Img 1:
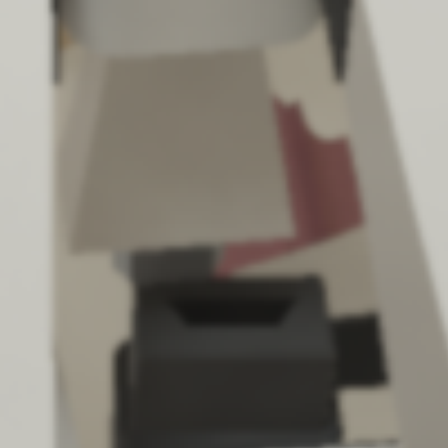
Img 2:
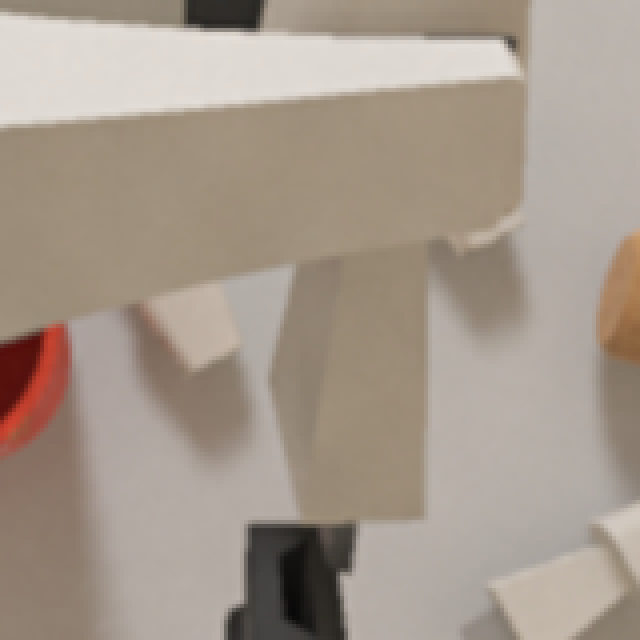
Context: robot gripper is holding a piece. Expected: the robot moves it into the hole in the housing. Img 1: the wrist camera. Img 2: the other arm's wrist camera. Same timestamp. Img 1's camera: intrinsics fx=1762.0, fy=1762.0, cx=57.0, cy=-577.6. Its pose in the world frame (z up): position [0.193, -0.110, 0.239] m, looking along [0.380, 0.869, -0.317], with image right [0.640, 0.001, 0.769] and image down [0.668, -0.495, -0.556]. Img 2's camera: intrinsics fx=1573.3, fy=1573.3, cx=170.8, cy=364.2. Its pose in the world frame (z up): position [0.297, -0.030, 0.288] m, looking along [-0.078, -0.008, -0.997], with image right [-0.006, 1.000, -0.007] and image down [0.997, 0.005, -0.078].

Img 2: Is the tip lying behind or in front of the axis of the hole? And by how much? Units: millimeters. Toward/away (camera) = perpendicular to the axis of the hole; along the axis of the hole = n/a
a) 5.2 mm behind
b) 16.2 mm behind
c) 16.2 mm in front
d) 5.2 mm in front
a
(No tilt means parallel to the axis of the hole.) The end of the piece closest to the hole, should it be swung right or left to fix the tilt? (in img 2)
It should be swung right.
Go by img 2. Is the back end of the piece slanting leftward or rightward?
It slants rightward.
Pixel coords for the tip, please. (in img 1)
(169, 273)
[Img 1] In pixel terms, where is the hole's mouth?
(232, 312)
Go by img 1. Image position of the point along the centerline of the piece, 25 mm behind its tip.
(178, 56)
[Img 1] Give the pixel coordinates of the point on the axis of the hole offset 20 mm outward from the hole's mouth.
(244, 149)
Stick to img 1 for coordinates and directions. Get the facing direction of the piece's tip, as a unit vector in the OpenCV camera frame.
[0.00, 0.88, 0.47]
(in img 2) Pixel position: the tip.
(331, 538)
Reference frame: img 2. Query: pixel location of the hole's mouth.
(296, 586)
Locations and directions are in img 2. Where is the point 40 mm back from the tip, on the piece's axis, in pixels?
(386, 80)
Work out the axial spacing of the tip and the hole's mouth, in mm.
0.7 mm
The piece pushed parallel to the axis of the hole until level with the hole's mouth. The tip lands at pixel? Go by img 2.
(330, 544)
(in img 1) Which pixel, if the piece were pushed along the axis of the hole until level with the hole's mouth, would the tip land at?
(169, 278)
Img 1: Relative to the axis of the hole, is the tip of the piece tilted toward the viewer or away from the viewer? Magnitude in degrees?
Toward, 2°
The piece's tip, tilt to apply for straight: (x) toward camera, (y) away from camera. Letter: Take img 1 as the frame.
y
